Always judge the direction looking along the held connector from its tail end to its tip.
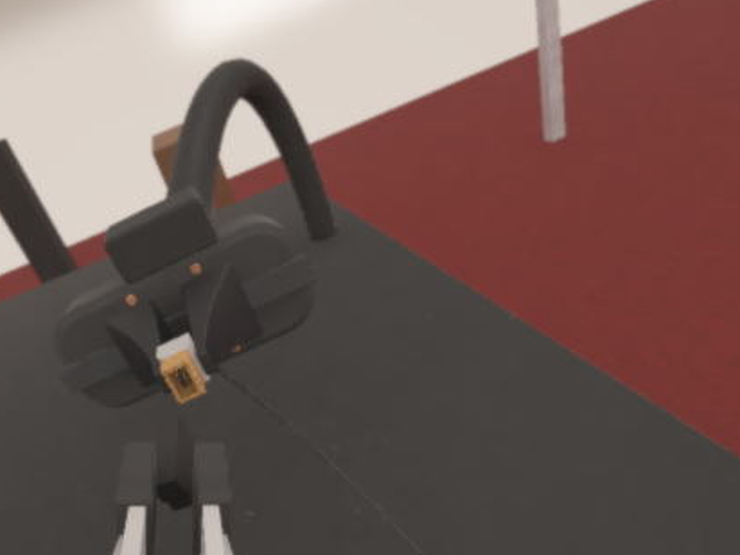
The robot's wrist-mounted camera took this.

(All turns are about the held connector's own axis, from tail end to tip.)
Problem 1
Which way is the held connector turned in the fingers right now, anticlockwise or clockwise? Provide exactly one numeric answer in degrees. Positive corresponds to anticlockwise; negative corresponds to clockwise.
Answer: +30
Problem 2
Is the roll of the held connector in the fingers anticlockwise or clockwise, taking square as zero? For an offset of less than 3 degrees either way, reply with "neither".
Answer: Anticlockwise
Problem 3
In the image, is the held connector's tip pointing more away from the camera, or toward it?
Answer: Away
